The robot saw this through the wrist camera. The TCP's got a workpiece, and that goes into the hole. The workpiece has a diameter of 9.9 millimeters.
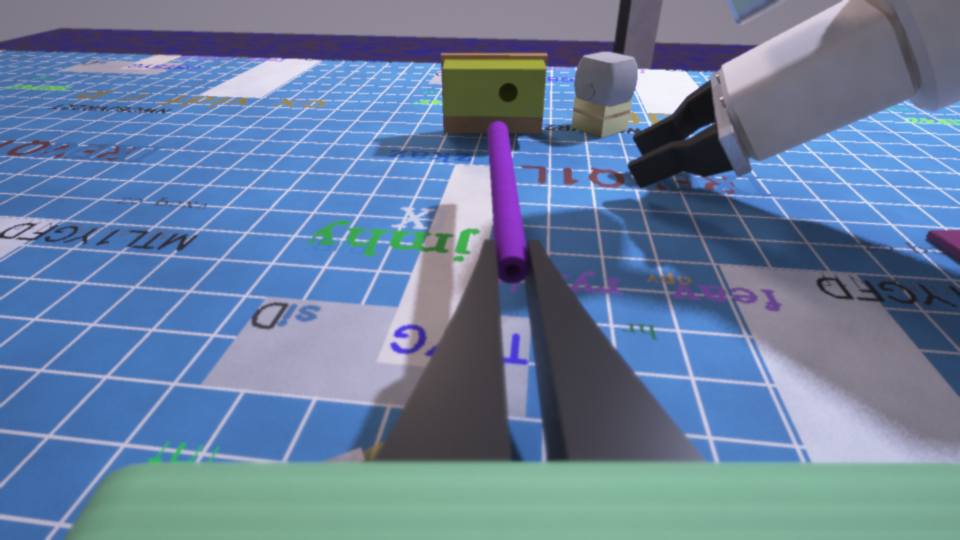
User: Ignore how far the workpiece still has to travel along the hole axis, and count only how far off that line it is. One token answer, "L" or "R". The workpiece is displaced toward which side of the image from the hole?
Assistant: L

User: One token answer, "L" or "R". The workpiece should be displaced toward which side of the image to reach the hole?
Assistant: R
